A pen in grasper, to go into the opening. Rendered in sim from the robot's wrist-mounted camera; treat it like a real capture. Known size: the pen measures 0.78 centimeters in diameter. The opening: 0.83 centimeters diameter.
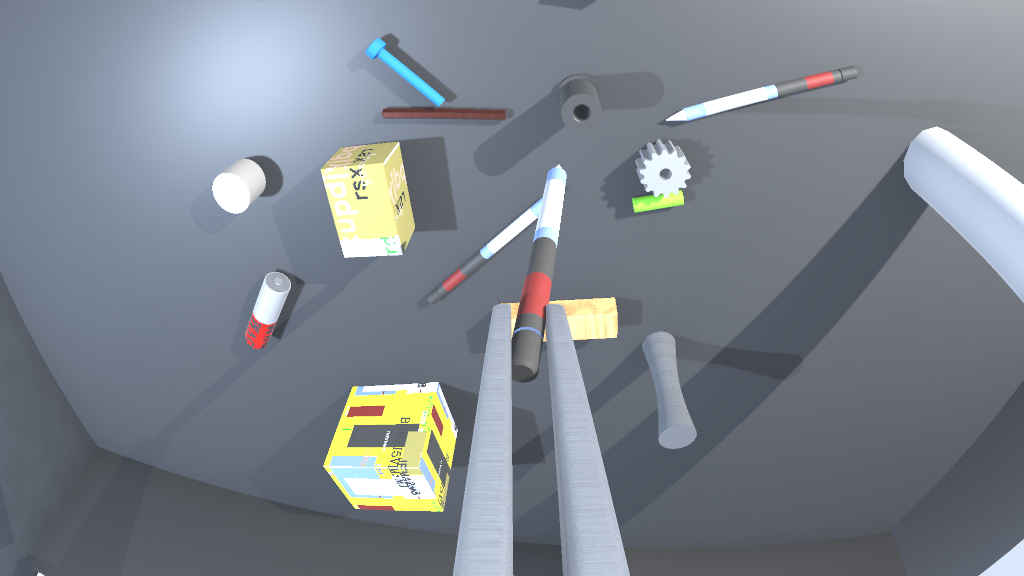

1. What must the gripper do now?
Tilt the pen's tail end 5° right, pivoting on its leading end. Shift the pen 13.1 mm right and 9.3 mm towards the camera. Then push it straight in.
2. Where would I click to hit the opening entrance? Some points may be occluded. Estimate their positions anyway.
(581, 113)
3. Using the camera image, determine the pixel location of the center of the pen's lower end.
(558, 165)
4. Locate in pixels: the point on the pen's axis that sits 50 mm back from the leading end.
(549, 220)
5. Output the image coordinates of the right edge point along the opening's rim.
(590, 112)
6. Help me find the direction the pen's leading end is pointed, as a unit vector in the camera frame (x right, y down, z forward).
[0.14, -0.57, 0.81]
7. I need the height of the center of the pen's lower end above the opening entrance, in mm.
42.8 mm
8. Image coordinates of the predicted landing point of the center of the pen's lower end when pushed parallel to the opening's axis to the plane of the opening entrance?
(557, 133)
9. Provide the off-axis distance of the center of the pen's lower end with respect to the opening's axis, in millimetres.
16.1 mm
